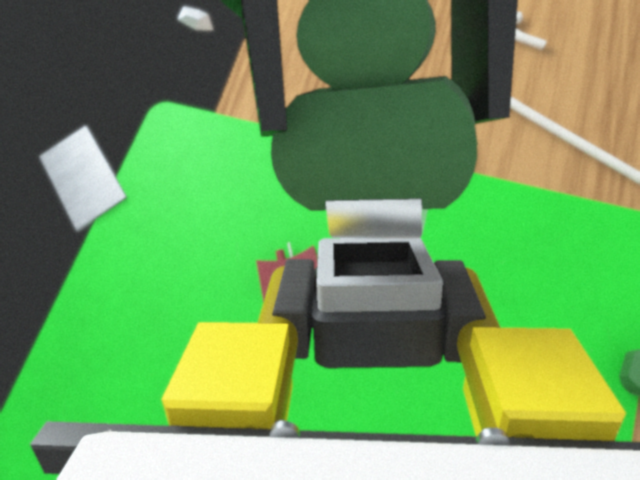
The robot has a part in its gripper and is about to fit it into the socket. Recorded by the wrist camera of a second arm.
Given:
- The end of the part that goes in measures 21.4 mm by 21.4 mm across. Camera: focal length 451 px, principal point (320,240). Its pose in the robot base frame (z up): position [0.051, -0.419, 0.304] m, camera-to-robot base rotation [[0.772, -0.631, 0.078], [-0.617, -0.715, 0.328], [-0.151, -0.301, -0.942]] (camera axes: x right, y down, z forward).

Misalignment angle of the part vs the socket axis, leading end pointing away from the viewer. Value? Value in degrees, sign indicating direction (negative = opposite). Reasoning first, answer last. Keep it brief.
If it were straight, the part would be seen about 70° from end-on
It's seen about 70° from end-on
Its rear end leans 70 - 70 = 0°
=> 0
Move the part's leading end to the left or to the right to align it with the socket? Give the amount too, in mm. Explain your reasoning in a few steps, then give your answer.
Leading end at (382,222), socket at (374,257)
Gap along the axis ≈ 10.5 mm
Pushed straight in, it lands at (381,260)
Its miss has a component of 6.9 px to the right
Scale that way ≈ 3.85 px/mm
Offset = 6.9 / 3.85 = 1.8 mm
=> left, 1.8 mm
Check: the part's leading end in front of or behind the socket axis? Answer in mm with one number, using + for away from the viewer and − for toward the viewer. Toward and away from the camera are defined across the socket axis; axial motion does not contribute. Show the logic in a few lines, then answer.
Leading end at (382,222), socket at (374,257)
Gap along the axis ≈ 10.5 mm
Pushed straight in, it lands at (381,260)
Its miss has a component of 3.1 px toward the viewer
Scale that way ≈ 1.57 px/mm
Offset = 3.1 / 1.57 = 2.0 mm
=> -2.0
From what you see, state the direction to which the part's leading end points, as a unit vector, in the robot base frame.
[-0.47, -0.61, -0.64]
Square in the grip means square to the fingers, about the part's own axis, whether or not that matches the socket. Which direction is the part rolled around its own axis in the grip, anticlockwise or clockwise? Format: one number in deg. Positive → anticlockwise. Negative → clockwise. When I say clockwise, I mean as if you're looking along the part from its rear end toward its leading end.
-25
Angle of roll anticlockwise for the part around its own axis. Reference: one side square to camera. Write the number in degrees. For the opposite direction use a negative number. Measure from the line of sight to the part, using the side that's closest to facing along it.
-10
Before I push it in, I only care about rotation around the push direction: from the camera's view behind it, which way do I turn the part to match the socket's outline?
Counterclockwise
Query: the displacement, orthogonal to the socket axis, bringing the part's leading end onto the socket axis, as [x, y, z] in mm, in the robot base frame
[-0.5, 2.2, -1.5]
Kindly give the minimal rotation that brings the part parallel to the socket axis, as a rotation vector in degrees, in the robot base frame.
[1, 3, -3]
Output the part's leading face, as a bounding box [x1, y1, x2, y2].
[332, 209, 426, 238]
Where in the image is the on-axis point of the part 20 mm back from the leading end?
(376,142)
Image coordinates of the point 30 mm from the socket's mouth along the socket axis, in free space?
(376,143)
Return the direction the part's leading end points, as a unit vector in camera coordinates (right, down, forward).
[0.11, 0.92, 0.37]
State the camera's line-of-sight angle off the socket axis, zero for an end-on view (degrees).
66°
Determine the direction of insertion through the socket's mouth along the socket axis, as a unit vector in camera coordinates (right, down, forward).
[0.03, 0.93, 0.37]
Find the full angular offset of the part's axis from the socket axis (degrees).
5°
